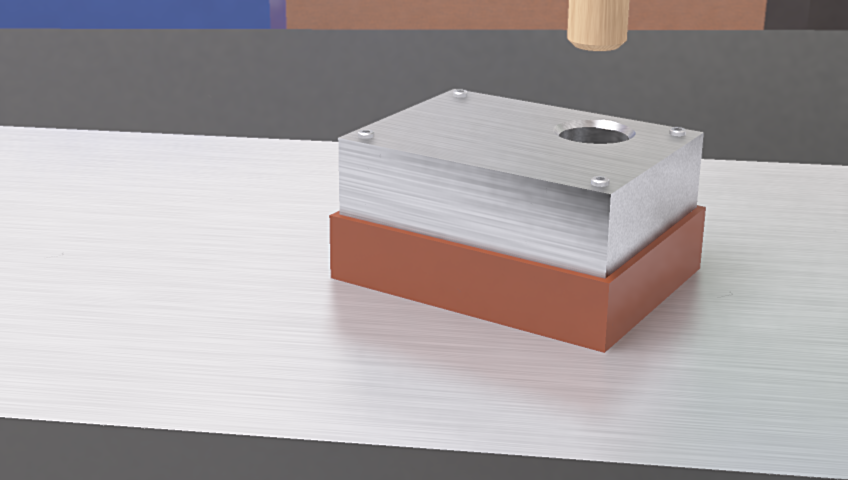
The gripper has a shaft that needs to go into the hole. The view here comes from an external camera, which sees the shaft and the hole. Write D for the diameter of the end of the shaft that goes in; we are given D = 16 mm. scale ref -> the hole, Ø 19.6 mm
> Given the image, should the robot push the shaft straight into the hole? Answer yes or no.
Yes. It's lined up and straight, so push it straight in.
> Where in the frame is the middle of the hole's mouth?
[594, 131]
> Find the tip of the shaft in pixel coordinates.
[596, 45]
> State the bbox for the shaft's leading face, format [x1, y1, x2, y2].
[574, 40, 618, 51]
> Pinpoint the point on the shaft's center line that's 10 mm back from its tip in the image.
[598, 9]
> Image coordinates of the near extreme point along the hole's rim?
[593, 141]
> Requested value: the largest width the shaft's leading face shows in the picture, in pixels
44
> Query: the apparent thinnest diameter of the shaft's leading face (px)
10
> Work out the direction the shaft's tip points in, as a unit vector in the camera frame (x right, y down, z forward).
[-0.01, 0.93, 0.38]
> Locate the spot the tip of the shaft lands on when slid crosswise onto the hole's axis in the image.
[599, 44]
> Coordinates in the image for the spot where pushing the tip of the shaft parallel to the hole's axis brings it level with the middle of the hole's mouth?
[591, 132]
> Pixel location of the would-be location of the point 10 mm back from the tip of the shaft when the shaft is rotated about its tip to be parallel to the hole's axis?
[598, 9]
